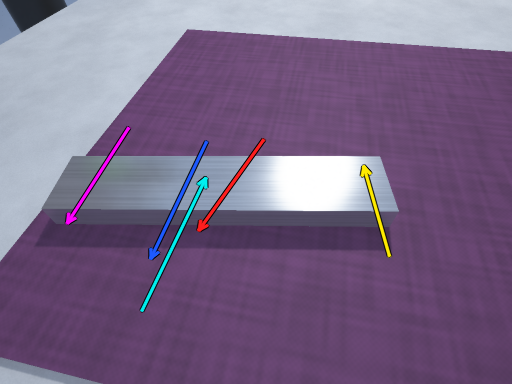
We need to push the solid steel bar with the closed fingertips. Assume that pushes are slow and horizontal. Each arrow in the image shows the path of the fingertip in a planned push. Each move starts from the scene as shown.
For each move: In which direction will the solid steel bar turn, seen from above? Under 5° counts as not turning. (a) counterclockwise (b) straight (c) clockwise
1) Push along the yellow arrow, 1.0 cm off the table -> a
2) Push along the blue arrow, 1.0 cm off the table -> a
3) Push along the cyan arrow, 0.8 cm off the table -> c
